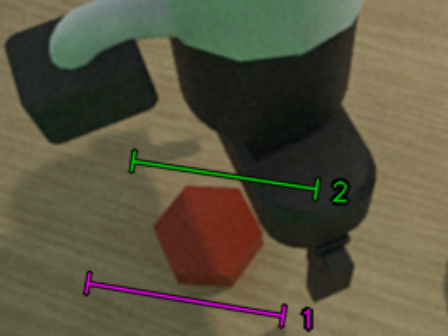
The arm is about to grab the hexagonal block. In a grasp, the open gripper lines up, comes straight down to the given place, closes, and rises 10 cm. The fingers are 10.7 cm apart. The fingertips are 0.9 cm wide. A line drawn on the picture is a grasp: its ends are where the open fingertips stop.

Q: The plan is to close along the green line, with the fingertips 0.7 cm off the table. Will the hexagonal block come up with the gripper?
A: No
